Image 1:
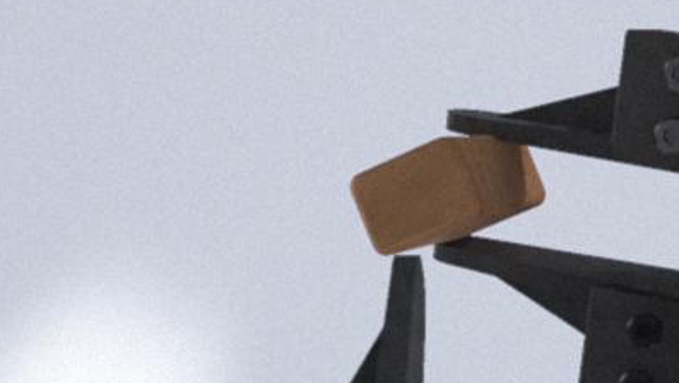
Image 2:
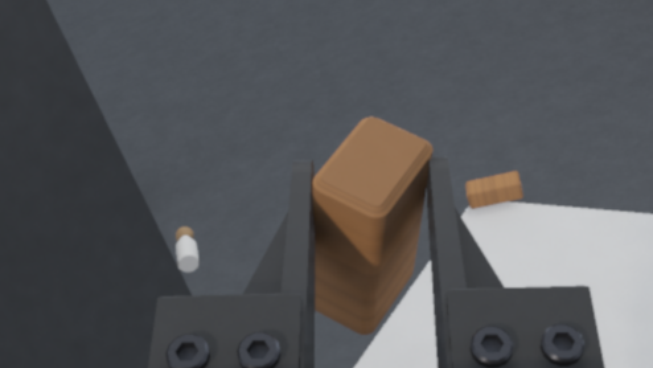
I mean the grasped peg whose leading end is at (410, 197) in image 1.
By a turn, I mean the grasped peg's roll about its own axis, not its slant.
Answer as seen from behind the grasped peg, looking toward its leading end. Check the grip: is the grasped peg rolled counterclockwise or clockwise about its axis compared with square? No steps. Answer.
clockwise
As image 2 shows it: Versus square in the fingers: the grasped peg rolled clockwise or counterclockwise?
clockwise
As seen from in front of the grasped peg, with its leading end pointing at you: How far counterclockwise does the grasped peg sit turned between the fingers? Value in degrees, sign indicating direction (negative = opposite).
31
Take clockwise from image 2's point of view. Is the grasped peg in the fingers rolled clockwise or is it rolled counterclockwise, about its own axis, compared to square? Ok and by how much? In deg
clockwise, 31 degrees
